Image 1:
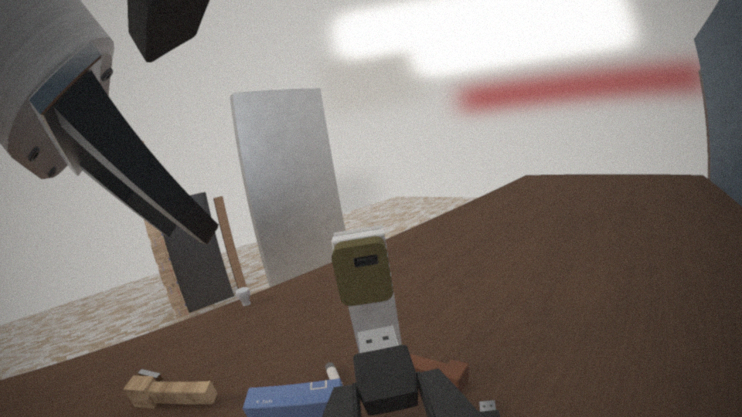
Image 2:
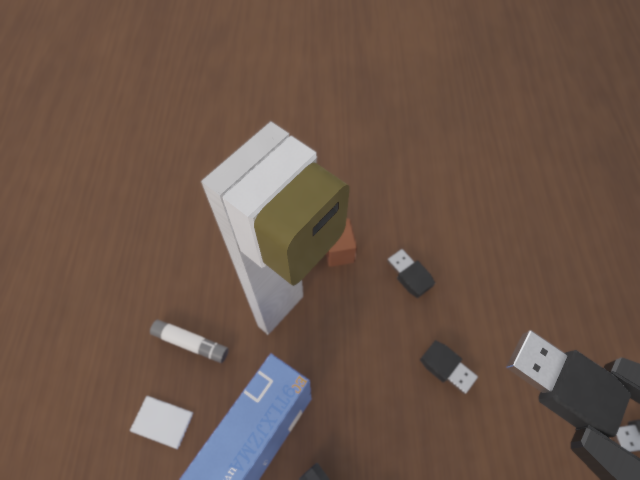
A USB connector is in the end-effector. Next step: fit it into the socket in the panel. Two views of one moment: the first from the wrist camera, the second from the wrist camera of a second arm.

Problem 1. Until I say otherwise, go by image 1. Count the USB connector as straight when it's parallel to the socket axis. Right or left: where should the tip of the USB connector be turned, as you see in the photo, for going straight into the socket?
right
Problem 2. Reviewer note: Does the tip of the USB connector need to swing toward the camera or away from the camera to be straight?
The tip needs to swing 7.0° away from the camera.
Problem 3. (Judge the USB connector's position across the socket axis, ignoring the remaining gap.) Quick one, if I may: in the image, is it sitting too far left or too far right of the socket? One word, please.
right
